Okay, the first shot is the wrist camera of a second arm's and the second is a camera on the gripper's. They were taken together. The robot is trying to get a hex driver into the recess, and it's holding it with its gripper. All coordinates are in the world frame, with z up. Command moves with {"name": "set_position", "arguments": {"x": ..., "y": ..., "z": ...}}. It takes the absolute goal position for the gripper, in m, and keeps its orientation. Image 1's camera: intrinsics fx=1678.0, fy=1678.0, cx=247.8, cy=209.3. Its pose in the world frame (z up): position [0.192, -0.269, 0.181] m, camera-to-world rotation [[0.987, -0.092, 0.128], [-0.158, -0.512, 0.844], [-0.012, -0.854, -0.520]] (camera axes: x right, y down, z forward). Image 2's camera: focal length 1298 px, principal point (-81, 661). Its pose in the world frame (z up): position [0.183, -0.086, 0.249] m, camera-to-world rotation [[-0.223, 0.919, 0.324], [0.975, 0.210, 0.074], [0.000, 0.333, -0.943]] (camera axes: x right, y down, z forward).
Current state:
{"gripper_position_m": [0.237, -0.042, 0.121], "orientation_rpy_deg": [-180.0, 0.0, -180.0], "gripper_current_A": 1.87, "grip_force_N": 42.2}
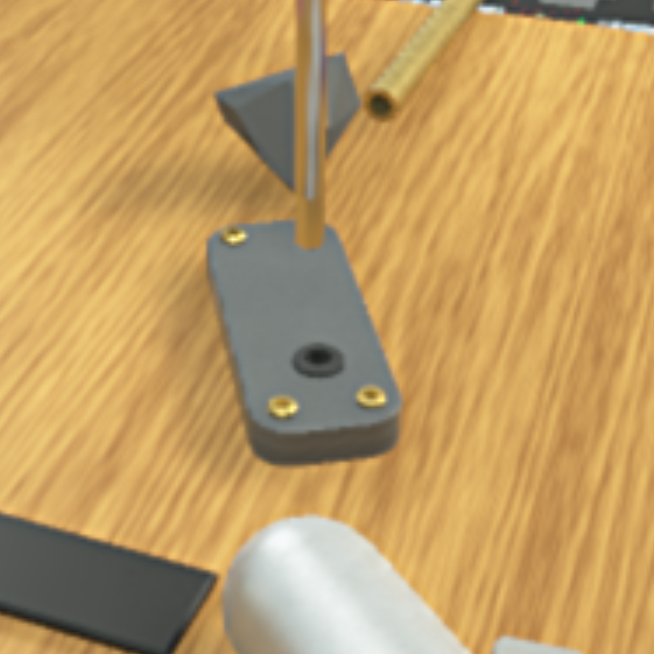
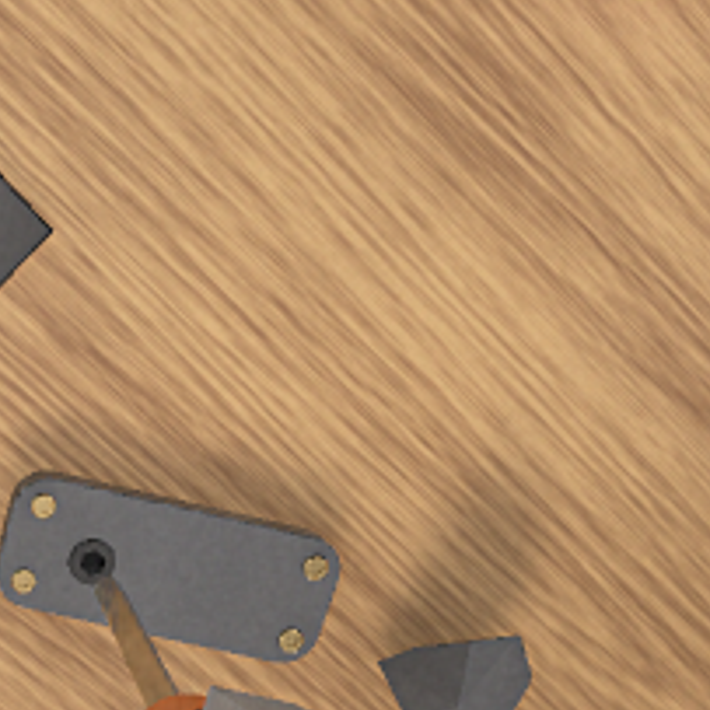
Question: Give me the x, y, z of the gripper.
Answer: [0.237, -0.042, 0.121]
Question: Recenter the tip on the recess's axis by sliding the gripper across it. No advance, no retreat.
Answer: {"name": "set_position", "arguments": {"x": 0.239, "y": -0.041, "z": 0.121}}
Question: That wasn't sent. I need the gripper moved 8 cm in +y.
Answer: {"name": "set_position", "arguments": {"x": 0.237, "y": 0.038, "z": 0.121}}
